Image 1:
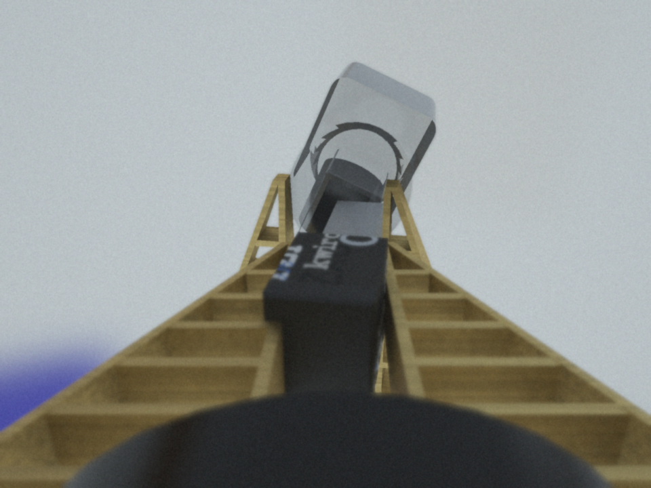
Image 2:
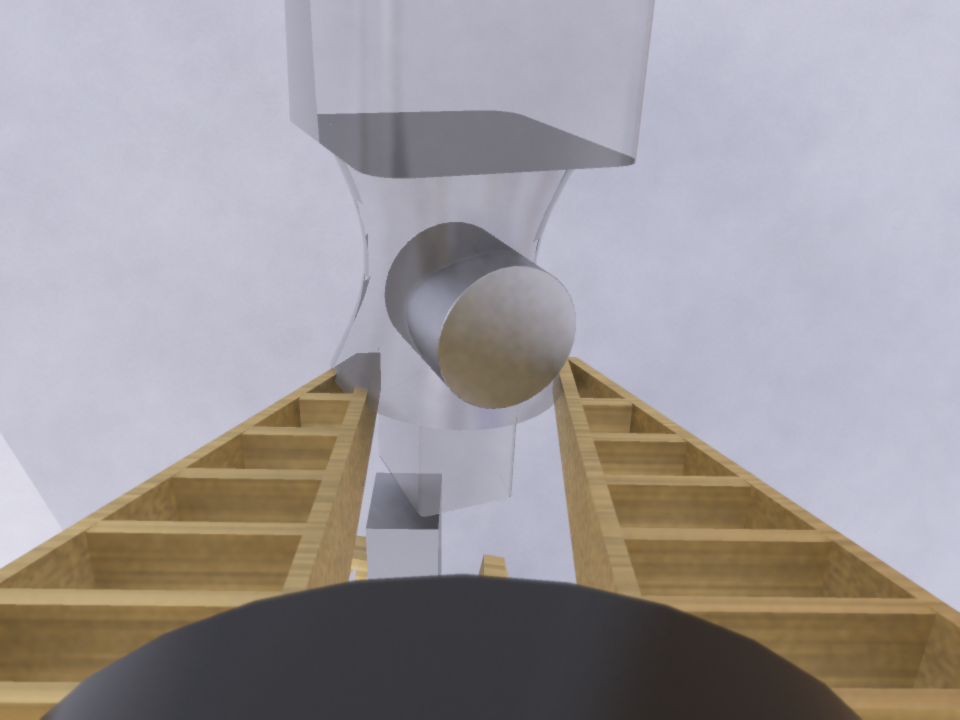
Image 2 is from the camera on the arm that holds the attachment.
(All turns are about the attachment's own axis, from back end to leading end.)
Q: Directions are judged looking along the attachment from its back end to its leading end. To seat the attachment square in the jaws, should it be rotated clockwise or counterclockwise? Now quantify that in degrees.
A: Clockwise, 24°
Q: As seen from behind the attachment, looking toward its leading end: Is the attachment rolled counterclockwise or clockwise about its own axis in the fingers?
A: Counterclockwise
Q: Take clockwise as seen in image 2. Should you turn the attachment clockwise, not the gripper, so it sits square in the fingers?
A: Yes
